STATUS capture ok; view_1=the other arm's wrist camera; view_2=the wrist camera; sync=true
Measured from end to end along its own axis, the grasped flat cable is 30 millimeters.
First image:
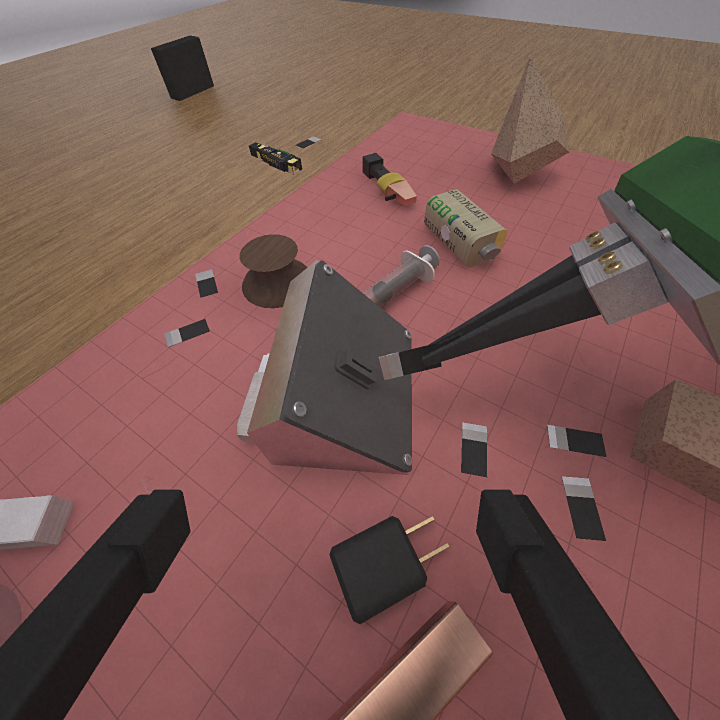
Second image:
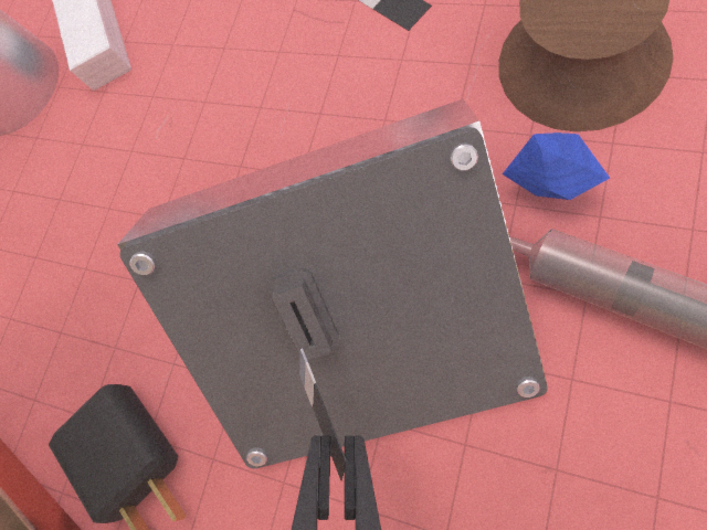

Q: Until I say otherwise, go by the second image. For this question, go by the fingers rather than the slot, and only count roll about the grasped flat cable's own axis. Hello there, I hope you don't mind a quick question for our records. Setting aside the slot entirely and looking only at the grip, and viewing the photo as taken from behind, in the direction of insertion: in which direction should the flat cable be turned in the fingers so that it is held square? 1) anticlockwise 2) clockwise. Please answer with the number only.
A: 1
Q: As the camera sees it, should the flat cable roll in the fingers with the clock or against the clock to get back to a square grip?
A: against the clock
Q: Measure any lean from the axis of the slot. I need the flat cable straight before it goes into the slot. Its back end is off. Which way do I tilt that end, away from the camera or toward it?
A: Toward the camera.
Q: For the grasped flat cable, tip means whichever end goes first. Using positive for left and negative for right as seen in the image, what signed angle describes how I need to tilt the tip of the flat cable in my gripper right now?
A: -27°
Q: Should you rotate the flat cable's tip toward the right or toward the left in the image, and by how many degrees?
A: Toward the right, 27°
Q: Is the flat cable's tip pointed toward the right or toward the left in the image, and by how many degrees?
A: Toward the left, 27°
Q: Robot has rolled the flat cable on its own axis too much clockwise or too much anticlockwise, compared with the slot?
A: clockwise
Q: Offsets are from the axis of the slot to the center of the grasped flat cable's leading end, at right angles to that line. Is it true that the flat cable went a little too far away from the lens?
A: Yes
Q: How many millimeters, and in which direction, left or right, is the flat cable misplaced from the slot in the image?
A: 1.2 mm, right
